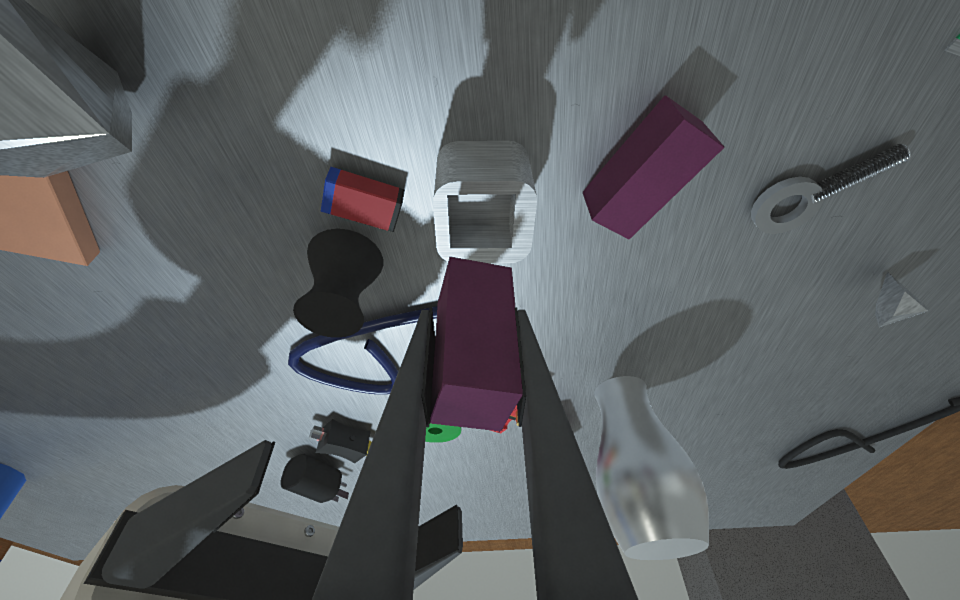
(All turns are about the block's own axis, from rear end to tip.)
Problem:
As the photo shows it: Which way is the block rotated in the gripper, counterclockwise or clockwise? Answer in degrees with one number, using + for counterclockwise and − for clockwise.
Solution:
-14

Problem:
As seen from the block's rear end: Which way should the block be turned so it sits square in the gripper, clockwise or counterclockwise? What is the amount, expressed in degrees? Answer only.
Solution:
14° counterclockwise

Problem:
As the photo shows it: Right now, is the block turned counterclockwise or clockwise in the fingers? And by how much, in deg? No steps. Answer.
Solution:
14° clockwise

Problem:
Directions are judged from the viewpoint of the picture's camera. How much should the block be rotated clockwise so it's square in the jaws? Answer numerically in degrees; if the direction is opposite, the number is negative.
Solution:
-14
